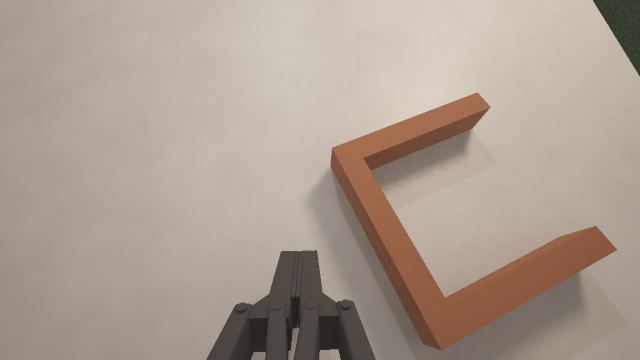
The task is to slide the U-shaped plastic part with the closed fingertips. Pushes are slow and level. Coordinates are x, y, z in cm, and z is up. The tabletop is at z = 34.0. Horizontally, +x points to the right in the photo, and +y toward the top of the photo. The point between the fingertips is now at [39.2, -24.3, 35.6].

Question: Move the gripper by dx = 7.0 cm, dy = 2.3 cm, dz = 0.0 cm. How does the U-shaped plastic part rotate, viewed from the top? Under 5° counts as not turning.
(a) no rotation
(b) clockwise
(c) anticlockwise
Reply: a

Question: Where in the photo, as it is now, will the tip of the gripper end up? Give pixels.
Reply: [412, 226]

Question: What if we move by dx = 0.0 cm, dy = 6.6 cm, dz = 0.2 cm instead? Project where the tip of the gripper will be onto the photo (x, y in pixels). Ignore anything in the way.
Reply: [302, 164]

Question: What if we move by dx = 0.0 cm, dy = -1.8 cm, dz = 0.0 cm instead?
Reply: [298, 298]

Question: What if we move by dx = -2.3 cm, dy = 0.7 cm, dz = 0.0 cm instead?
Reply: [261, 252]

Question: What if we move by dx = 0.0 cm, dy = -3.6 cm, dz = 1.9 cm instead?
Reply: [294, 337]
